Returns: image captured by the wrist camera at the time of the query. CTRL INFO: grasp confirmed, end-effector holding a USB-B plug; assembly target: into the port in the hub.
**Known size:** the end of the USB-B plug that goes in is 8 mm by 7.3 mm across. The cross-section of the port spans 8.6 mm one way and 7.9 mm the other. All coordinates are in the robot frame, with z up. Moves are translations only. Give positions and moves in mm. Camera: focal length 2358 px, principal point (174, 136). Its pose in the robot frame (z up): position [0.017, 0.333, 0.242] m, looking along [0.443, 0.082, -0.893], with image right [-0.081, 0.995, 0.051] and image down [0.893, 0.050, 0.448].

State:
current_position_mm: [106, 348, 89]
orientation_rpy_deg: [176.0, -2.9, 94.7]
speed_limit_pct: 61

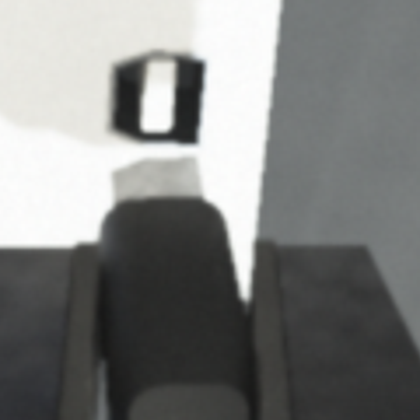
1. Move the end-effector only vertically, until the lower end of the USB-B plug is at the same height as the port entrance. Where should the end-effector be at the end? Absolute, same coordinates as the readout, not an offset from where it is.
[106, 348, 77]
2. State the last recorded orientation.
[176.0, -2.9, 94.7]
